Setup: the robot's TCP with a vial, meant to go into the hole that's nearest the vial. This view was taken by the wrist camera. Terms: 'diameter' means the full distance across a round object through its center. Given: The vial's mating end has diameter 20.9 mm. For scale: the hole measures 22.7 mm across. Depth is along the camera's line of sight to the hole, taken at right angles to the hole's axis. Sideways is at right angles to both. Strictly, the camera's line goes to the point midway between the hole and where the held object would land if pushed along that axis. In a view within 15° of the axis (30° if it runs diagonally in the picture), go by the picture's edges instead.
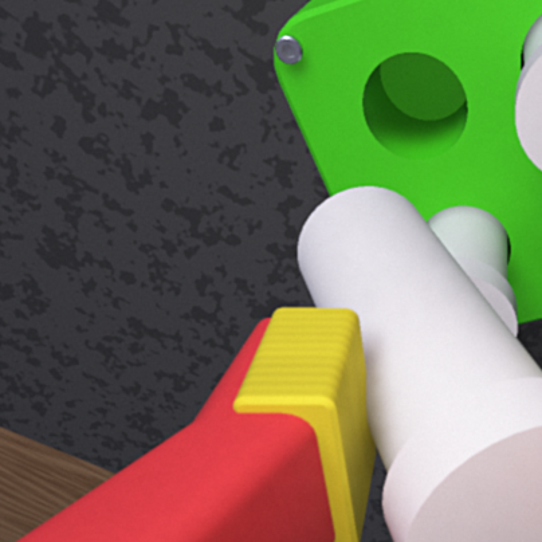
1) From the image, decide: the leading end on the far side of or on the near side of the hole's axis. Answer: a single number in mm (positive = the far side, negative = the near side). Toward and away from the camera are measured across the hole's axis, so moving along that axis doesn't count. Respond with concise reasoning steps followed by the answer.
Leading end at (362, 247), hole at (415, 108)
Gap along the axis ≈ 54.3 mm
Pushed straight in, it lands at (402, 131)
Its miss has a component of 26.4 px to the far side
Scale that way ≈ 4.54 px/mm
Offset = 26.4 / 4.54 = 5.8 mm
Answer: 5.8
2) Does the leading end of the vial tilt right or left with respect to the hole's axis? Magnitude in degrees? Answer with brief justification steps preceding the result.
Leading end at (362, 247)
50 mm back along its center line: (482, 448)
If it were straight, that would be at (286, 468)
The difference has a component of 178.6 px right
At about 9.28 px/mm, that's 178.6 / 9.28 = 19.2 mm
Its tail end leans asin(19.2 / 50) = 23° that way, so its leading end points left
Answer: Left, 23 deg
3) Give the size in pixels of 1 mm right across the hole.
4.8
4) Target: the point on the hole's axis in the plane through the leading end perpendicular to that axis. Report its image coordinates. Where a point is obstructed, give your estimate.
(379, 218)
